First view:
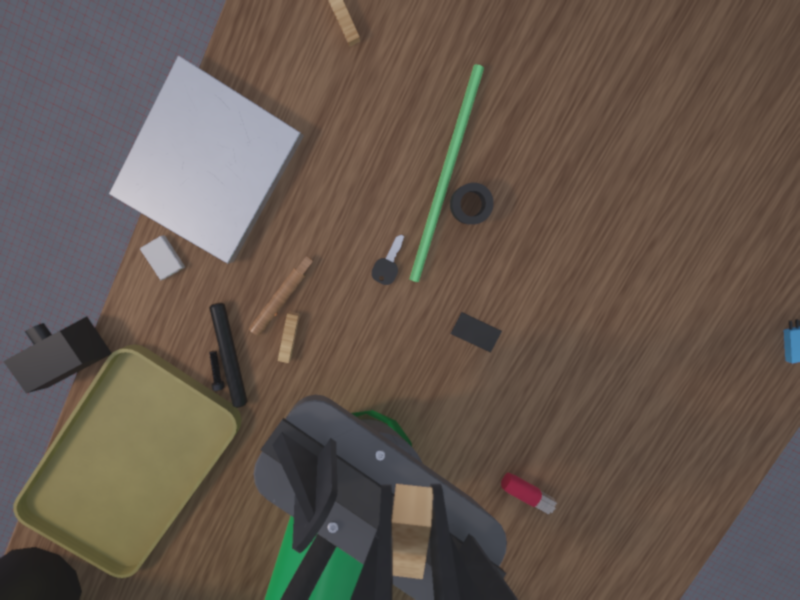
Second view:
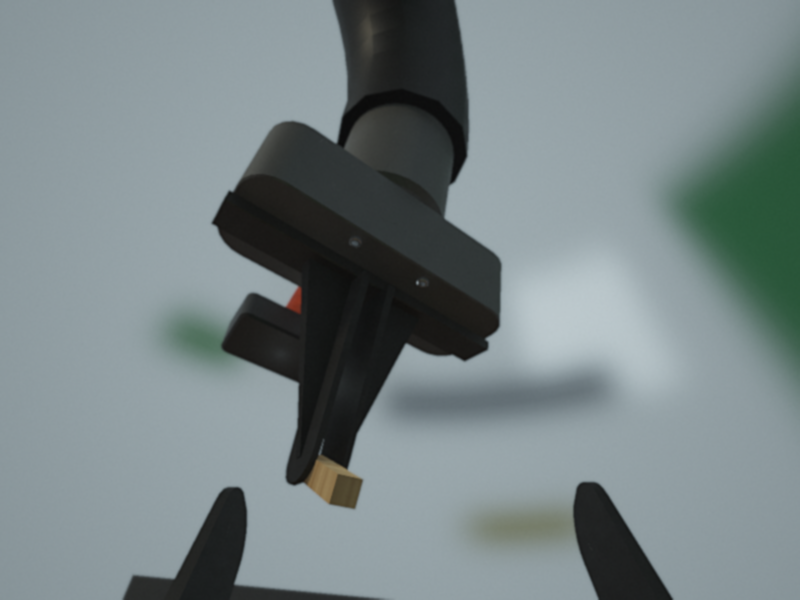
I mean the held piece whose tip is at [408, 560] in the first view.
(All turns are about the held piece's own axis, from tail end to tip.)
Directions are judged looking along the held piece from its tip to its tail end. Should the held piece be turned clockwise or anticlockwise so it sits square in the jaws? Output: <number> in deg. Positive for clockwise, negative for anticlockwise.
7

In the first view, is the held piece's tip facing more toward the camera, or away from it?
Away
